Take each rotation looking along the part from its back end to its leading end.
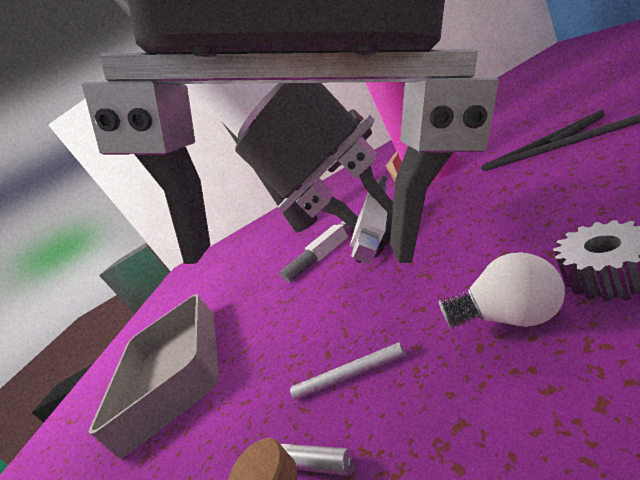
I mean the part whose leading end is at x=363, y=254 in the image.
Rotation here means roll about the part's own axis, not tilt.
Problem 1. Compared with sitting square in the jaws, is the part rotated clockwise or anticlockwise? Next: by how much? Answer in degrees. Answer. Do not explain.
clockwise, 25 degrees
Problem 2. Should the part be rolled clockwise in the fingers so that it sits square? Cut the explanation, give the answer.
no
